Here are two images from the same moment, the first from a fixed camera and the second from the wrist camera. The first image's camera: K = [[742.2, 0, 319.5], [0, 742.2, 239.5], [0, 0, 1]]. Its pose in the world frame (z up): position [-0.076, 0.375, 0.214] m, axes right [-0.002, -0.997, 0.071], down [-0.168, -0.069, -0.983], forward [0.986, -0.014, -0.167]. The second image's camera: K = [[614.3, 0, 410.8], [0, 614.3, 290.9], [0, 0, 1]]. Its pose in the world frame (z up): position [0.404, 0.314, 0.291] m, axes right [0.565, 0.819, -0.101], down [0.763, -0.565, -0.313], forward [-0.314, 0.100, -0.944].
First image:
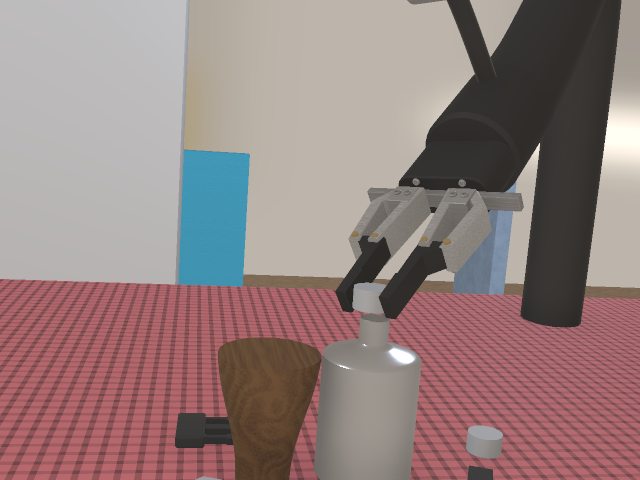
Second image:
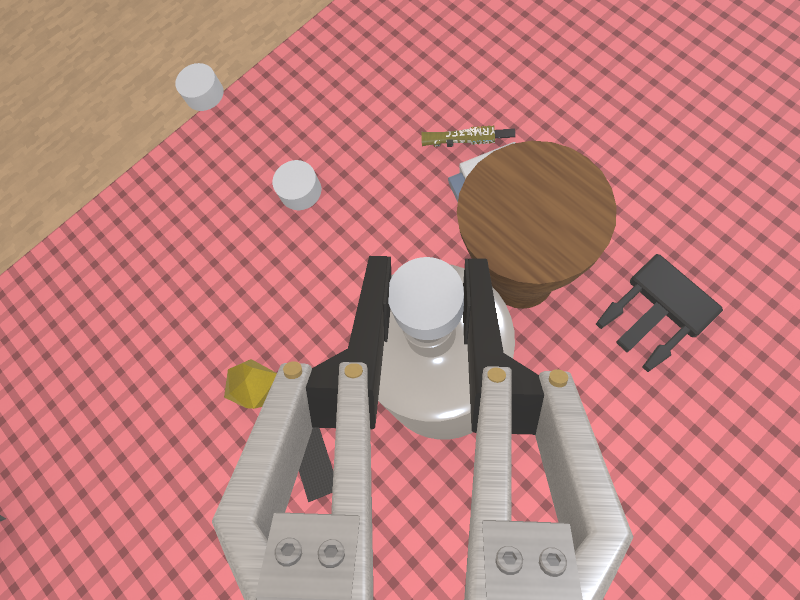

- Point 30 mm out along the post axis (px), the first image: (379, 268)
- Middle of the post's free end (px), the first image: (375, 317)
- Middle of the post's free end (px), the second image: (427, 321)
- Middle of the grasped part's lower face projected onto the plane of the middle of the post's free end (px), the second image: (429, 310)
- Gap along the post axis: 6.1 mm
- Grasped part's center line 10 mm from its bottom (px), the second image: (426, 295)
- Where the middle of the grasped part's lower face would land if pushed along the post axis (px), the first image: (370, 318)
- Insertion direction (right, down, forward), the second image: [0.10, 0.31, 0.94]

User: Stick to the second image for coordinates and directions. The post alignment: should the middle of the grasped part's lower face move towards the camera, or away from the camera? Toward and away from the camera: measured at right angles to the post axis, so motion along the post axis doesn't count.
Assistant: Towards

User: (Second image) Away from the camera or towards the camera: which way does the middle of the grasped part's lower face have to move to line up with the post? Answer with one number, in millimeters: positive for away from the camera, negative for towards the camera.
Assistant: -3.4
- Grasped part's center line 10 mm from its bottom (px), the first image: (373, 292)
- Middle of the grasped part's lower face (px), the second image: (428, 305)
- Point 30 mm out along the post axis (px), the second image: (419, 293)
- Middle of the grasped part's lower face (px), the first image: (371, 308)

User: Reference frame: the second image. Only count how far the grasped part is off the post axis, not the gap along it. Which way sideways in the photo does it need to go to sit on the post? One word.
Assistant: left

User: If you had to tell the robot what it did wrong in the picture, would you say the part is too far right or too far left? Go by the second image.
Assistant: I'd say it's too far right.
